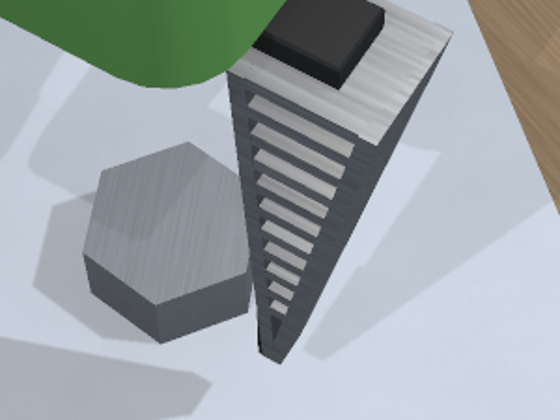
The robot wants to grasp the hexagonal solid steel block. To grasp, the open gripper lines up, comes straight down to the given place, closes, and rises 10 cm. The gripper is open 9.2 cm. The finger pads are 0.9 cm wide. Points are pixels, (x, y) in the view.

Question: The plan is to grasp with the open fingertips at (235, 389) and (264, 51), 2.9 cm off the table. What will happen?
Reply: The fingers miss it, and close on air.
